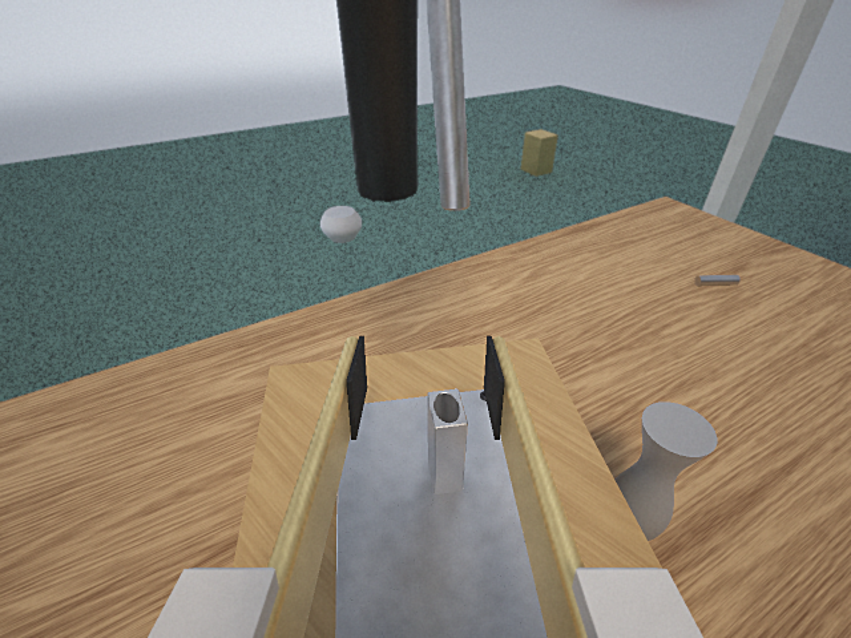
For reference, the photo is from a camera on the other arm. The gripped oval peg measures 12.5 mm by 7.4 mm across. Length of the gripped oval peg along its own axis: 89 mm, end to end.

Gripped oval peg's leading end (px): (455, 207)
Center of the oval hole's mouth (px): (446, 407)
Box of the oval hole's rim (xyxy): [434, 392, 459, 422]
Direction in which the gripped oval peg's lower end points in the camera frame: [0.09, 0.92, 0.38]
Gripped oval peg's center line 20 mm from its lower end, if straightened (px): (457, 127)
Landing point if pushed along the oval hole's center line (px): (448, 403)

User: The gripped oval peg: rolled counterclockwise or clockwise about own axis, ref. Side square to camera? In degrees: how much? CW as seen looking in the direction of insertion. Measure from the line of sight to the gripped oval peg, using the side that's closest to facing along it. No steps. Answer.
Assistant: Counterclockwise, 11°

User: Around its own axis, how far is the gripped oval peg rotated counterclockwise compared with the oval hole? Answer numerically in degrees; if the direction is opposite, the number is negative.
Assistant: 0

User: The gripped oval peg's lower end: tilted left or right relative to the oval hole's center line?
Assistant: Right

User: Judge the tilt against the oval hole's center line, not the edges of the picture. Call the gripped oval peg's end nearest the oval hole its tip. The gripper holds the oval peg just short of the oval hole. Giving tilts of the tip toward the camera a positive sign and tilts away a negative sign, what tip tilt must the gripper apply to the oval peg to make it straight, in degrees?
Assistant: -15°

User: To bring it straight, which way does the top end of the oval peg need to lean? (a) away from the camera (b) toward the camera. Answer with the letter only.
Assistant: b

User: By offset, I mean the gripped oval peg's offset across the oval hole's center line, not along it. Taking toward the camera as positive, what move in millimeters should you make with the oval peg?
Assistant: 1.8 mm

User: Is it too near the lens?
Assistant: No
